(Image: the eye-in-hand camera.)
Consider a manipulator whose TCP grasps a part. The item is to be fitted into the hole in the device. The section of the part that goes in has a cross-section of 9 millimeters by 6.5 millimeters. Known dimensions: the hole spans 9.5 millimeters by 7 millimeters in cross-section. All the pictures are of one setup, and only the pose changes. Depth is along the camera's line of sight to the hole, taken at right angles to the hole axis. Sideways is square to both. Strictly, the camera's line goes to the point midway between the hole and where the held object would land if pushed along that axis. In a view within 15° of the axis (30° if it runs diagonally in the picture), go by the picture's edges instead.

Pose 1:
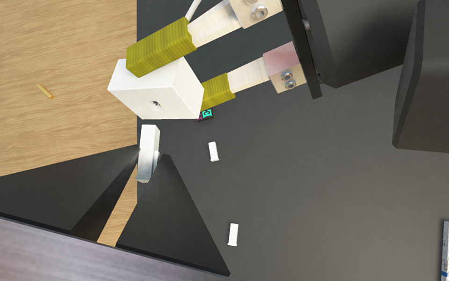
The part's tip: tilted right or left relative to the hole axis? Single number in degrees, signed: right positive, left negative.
-9.6
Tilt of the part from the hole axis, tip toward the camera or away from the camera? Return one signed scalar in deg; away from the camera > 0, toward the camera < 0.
-3.2
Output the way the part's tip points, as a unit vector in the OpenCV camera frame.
[0.01, -0.96, 0.28]
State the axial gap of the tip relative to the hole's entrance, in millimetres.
12.4

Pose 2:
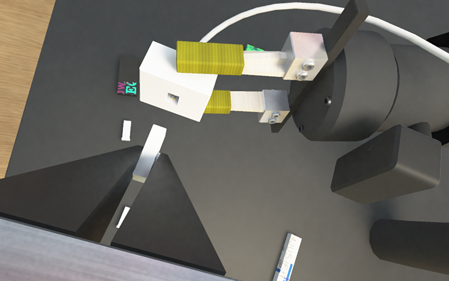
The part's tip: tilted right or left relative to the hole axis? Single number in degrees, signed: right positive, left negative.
0.0
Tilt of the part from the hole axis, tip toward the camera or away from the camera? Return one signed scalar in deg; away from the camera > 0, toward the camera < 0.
0.0
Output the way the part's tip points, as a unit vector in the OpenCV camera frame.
[0.23, -0.87, 0.44]
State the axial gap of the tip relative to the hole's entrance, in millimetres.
19.6

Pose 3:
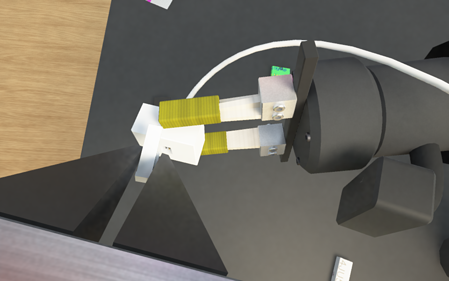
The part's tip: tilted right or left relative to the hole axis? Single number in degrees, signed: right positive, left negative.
-7.5
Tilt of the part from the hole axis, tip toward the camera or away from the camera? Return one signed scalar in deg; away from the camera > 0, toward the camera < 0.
-0.3
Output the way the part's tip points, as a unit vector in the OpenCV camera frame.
[0.11, -0.91, 0.40]
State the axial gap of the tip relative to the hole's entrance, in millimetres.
1.1

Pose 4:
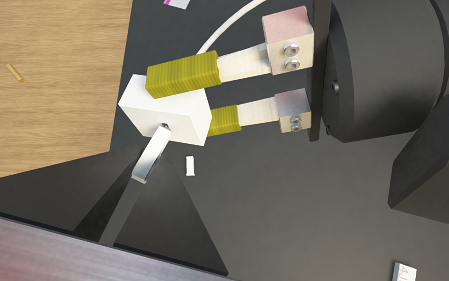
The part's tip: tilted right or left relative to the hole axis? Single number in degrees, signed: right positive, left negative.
8.3
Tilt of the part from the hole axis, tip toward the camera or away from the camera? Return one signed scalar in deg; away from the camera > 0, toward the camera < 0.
-4.3
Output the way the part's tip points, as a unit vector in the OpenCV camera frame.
[0.38, -0.83, 0.41]
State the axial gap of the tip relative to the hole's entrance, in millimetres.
1.7

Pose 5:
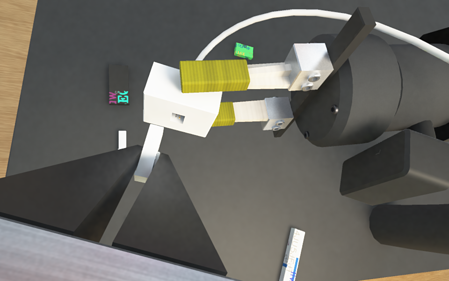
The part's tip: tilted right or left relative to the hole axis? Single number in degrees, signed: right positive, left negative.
0.0
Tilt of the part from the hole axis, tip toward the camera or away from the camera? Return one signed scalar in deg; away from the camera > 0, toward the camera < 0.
0.0
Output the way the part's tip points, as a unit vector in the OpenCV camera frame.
[0.14, -0.89, 0.43]
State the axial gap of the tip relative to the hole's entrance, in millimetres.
9.1

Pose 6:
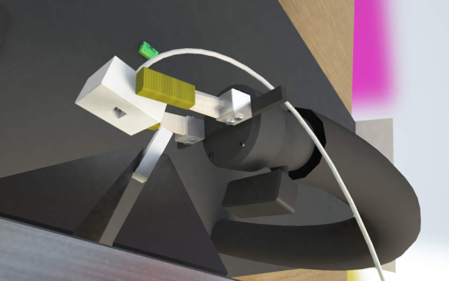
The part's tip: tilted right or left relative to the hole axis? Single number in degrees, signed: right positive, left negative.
10.4
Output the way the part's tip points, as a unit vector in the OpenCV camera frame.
[0.32, -0.79, 0.52]
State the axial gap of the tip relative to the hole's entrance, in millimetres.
10.9

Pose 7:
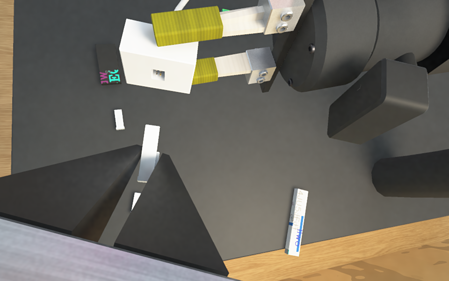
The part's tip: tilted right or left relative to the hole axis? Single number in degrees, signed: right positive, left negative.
-1.7
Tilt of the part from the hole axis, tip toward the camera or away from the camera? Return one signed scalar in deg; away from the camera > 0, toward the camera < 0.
-7.1
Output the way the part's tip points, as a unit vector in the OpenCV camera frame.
[0.07, -0.97, 0.23]
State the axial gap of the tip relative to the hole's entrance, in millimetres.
30.6

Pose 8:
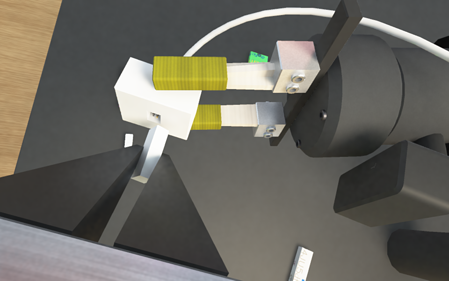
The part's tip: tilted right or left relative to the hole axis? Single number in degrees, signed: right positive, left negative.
-2.6
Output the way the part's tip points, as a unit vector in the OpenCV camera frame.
[0.19, -0.88, 0.44]
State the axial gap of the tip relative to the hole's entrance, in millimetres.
4.1
